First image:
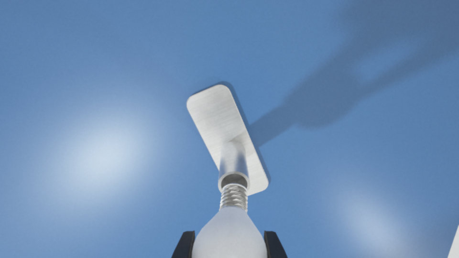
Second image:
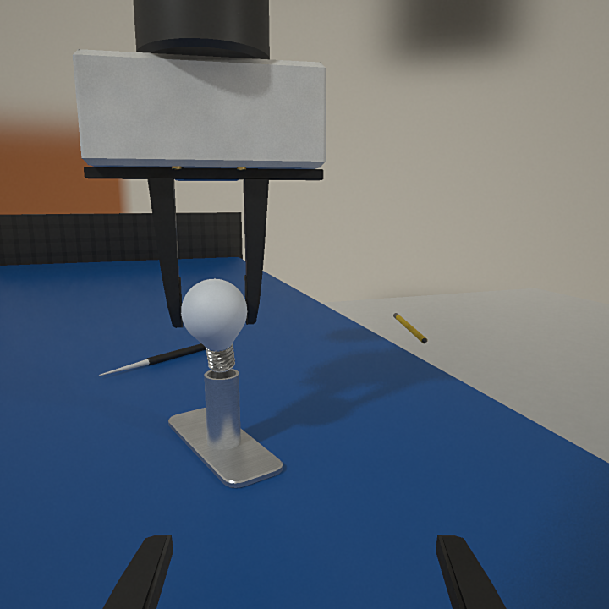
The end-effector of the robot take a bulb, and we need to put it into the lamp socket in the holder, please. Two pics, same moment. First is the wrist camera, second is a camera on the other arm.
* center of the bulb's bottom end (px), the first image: (235, 190)
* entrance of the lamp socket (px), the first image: (234, 185)
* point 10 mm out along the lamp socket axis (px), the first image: (234, 194)
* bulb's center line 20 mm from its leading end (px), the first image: (232, 219)
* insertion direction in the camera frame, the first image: [0.00, -0.37, 0.93]
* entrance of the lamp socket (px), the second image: (221, 373)
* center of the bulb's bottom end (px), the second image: (222, 364)
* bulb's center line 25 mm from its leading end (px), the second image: (217, 331)
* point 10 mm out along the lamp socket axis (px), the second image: (221, 358)
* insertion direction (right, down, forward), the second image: [0.00, 0.98, 0.21]
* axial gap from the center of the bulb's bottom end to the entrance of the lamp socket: 0.59 cm
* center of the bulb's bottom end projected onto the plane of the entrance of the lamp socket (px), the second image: (222, 373)
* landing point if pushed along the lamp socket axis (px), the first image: (234, 185)
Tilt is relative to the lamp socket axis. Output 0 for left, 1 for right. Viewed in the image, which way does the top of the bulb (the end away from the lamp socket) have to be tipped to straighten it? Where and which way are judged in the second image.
1
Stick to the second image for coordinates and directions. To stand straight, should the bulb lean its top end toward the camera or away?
away
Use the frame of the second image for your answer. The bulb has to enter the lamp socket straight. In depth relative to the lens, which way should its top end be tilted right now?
Away from the lens
